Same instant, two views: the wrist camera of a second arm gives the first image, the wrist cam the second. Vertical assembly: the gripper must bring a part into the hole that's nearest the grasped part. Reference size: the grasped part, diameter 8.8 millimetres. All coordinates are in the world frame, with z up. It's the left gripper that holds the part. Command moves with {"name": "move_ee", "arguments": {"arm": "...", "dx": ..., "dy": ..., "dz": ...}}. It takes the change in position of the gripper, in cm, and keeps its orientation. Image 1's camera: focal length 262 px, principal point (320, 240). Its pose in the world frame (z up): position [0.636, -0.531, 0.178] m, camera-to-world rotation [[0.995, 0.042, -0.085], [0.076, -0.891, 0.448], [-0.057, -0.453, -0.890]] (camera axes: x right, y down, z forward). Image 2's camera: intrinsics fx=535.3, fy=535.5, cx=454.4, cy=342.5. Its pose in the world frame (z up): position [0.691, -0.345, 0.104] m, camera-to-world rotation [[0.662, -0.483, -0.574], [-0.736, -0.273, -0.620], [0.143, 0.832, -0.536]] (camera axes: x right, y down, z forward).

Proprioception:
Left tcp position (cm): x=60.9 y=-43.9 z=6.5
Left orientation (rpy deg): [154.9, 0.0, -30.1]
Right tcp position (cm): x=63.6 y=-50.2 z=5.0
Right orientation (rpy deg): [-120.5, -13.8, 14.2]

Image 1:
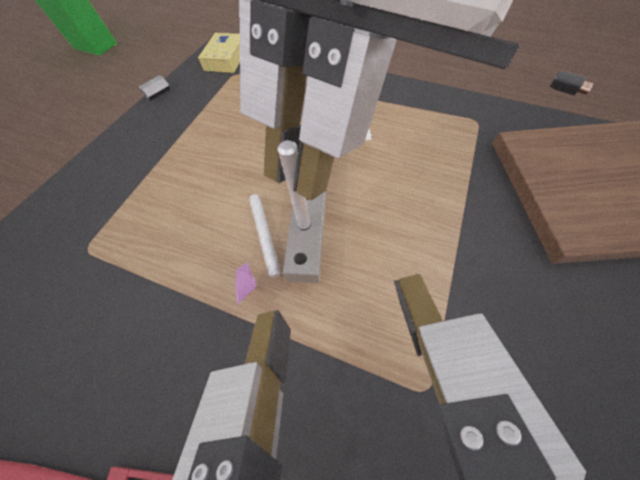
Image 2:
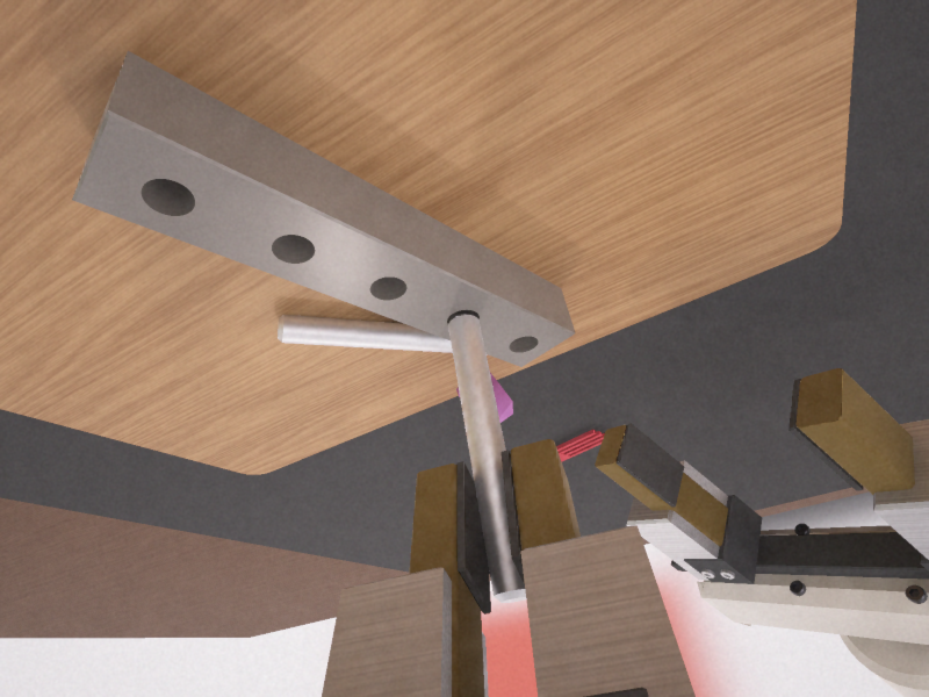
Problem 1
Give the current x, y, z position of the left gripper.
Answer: x=60.9 y=-43.9 z=6.5
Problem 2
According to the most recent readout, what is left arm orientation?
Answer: [154.9, 0.0, -30.1]
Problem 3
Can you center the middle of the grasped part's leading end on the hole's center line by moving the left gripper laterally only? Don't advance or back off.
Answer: {"name": "move_ee", "arguments": {"arm": "left", "dx": 0.0, "dy": 0.0, "dz": 0.0}}
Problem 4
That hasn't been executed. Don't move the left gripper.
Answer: {"name": "move_ee", "arguments": {"arm": "left", "dx": 0.0, "dy": 0.0, "dz": 0.0}}
